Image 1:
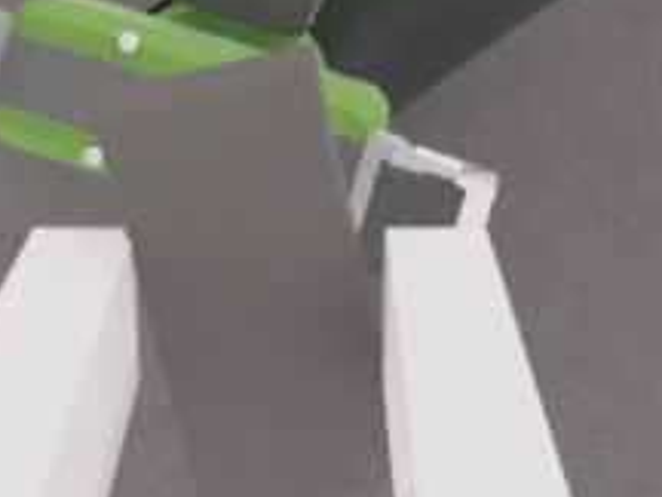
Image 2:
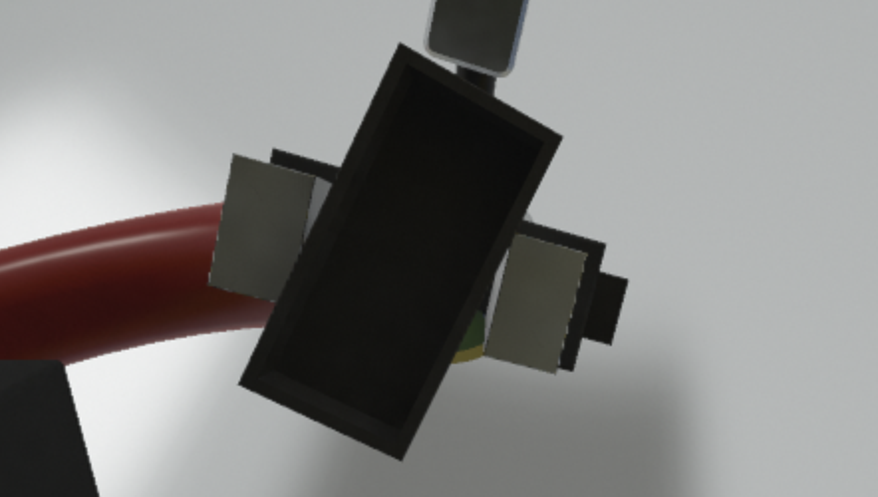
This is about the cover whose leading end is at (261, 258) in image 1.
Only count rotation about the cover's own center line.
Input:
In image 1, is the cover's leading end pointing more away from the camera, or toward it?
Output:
away

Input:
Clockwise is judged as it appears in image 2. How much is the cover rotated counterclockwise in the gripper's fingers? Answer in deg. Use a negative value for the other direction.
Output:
-13
